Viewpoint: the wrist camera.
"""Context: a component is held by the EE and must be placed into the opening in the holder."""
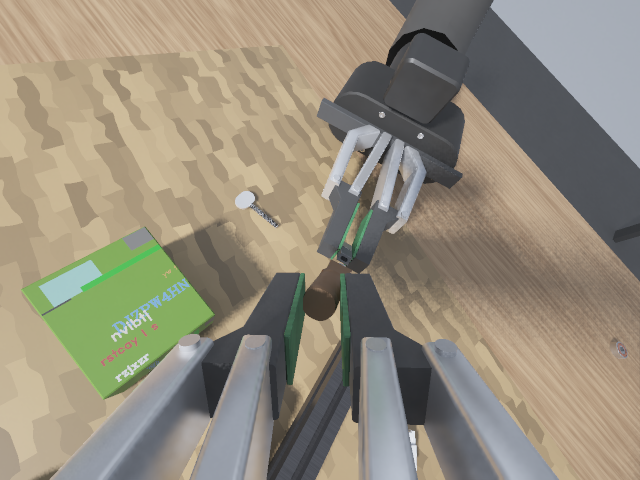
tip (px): (341, 265)
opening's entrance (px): (344, 259)
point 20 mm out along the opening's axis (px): (343, 271)
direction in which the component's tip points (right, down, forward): [0.22, -0.16, 0.96]
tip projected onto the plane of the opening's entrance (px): (342, 261)
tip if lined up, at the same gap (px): (343, 263)
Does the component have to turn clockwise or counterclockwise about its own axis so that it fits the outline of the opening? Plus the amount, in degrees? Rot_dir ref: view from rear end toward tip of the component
Can't tell exactly from this view: probably between 14 deg clockwise and 20 deg counterclockwise. A closer look or another angle would help.
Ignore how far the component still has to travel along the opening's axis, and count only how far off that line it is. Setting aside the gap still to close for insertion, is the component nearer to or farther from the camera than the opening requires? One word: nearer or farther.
farther
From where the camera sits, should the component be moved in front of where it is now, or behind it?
in front
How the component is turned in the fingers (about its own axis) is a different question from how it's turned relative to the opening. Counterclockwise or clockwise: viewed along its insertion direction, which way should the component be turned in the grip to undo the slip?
It should be turned counterclockwise in the grip.
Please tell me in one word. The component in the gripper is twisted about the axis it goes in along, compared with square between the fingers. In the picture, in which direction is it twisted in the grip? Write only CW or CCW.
CW
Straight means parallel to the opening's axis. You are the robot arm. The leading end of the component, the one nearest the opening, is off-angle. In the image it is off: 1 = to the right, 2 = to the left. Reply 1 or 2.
1
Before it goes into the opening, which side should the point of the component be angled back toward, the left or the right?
It should be angled back toward the left.
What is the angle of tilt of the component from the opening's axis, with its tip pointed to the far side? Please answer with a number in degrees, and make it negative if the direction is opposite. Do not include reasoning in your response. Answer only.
4
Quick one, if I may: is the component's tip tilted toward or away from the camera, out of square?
Away
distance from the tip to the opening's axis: 1.7 mm
